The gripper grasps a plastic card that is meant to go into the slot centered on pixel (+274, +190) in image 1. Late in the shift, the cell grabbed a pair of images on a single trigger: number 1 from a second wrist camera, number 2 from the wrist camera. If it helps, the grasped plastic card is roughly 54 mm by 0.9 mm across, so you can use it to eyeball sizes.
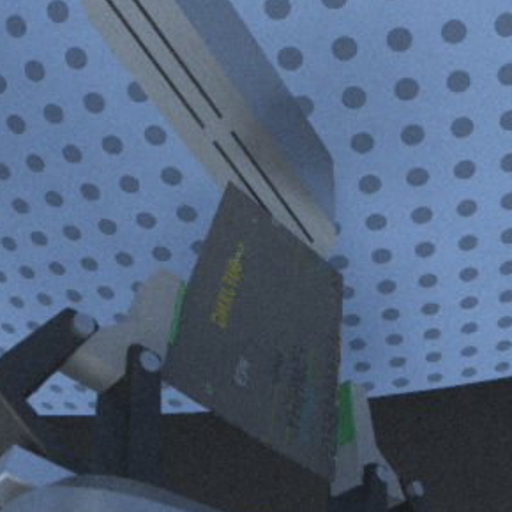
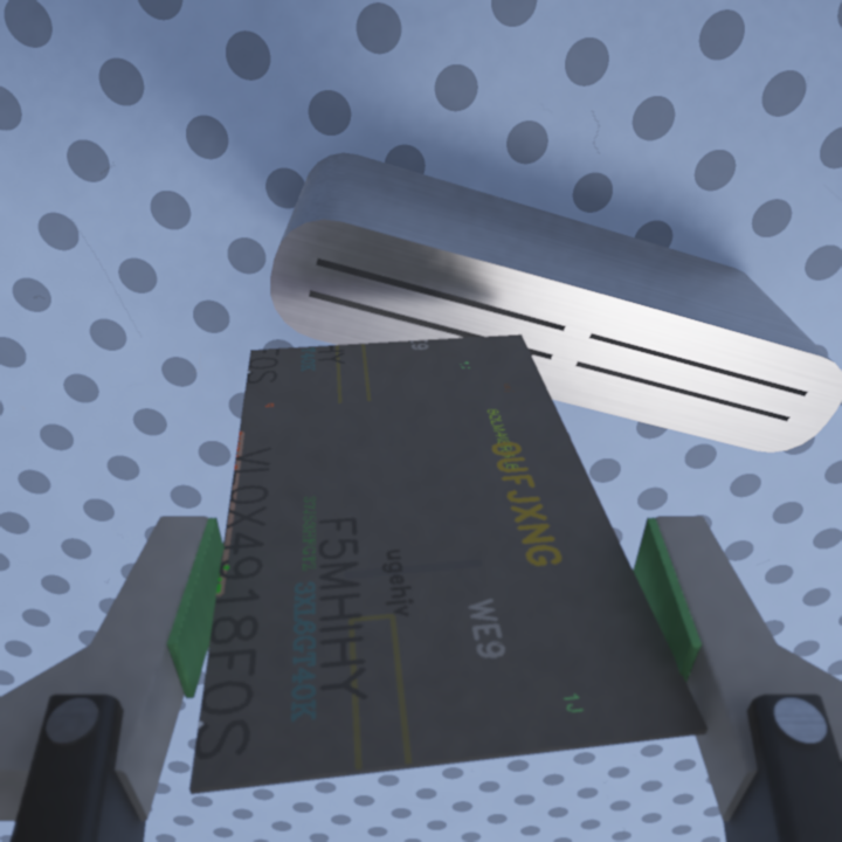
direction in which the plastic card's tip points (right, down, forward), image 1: [0.08, -0.52, 0.85]
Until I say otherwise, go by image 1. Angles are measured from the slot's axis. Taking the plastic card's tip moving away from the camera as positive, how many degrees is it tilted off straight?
5°
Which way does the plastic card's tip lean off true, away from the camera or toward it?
Away
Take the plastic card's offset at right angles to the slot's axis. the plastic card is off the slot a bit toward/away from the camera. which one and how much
away, 7.7 mm
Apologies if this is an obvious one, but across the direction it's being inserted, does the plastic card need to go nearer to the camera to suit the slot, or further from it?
nearer
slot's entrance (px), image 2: x=434, y=326
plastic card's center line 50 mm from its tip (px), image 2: x=417, y=518
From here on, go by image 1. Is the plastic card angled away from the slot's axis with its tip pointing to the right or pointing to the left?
right
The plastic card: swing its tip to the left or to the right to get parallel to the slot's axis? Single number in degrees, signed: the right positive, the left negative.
-4
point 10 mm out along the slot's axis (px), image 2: x=436, y=348
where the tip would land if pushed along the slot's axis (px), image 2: x=389, y=316
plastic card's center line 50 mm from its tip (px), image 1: x=269, y=329
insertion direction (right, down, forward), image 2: [-0.01, -0.56, 0.83]
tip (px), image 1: x=288, y=230
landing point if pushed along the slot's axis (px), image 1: x=289, y=209
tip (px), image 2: x=388, y=343
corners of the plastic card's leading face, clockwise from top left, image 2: x=257, y=348, x=514, y=333, x=514, y=337, x=258, y=352
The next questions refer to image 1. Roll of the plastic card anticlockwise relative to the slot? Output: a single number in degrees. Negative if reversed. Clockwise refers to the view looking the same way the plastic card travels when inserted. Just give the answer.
17
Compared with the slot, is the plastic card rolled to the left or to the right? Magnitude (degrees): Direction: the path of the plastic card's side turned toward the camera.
left, 17°
